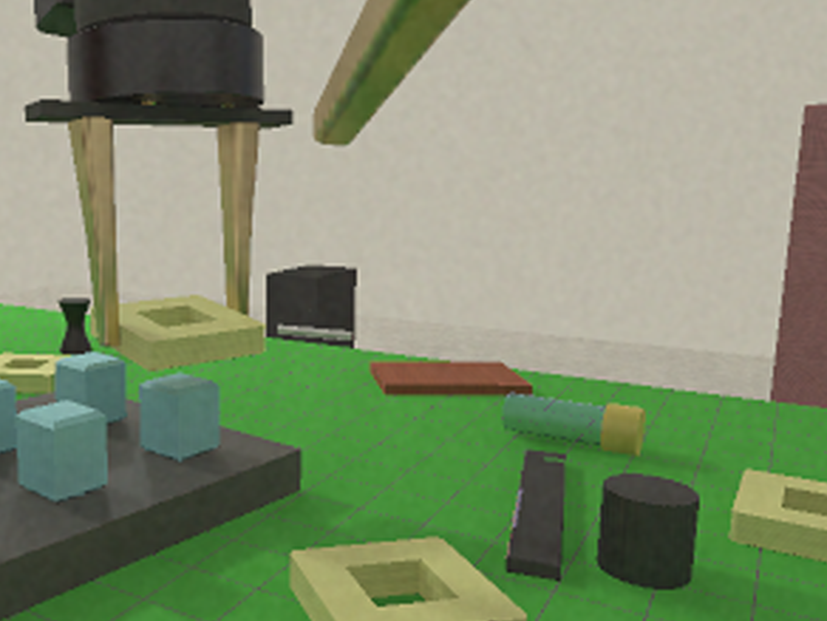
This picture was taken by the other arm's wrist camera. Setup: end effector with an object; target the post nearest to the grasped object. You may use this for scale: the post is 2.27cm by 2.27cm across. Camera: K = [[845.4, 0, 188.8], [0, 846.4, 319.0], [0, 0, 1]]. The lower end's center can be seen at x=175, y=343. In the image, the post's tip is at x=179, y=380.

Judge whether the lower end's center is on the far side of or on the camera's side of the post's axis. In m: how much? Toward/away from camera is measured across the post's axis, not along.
Unclear from this view: somewhere between 0.0120 m to the camera's side and 0.0070 m to the far side. A closer look or another angle would help.
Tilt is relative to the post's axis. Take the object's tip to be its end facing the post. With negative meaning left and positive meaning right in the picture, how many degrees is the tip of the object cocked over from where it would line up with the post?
-2°
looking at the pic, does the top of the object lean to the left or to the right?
right
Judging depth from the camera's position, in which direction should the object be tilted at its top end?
Away from the camera's position
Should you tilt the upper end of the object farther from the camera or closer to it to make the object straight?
farther
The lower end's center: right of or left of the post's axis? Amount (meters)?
left, 0.0012 m
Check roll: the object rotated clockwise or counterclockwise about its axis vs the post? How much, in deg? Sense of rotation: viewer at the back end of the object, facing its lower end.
clockwise, 14 degrees
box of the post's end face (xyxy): [146, 372, 211, 389]
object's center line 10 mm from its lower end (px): x=176, y=319
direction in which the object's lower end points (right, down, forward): [-0.03, 0.96, 0.27]
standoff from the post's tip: 0.0152 m
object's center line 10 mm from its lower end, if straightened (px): x=175, y=318
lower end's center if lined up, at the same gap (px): x=178, y=343
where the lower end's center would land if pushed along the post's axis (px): x=176, y=379
